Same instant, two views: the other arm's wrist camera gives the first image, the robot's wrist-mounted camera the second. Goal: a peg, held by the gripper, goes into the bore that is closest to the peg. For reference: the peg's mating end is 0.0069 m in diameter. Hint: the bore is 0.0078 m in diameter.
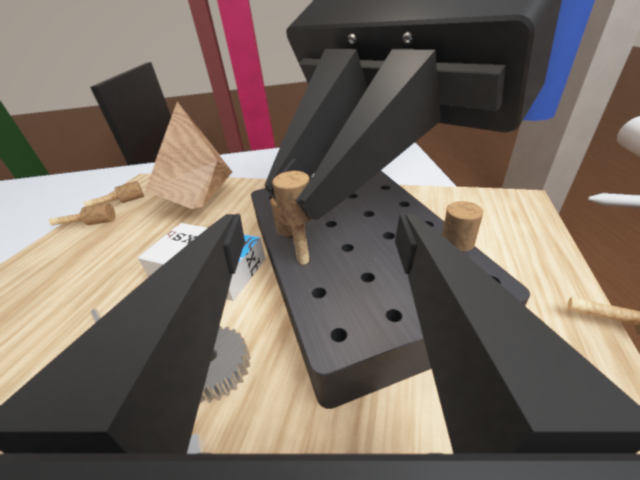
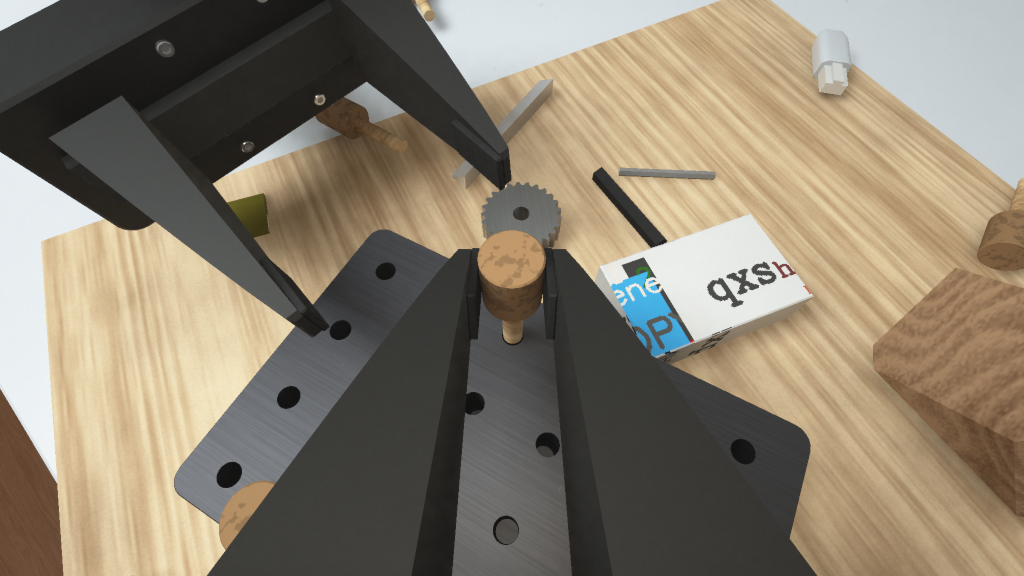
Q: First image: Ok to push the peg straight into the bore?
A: Yes. It's lined up and straight, so slide it straight in.
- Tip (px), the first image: (303, 260)
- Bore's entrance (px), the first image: (303, 260)
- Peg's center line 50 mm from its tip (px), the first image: (291, 183)
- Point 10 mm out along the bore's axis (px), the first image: (301, 247)
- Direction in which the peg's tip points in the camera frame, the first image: [0.09, 0.79, 0.61]
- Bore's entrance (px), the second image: (512, 335)
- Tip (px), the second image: (512, 334)
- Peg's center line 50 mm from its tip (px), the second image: (511, 262)
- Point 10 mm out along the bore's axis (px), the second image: (512, 324)
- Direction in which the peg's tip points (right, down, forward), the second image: [0.01, 0.47, 0.88]
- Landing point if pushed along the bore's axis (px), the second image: (512, 334)
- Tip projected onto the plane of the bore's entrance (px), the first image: (303, 260)
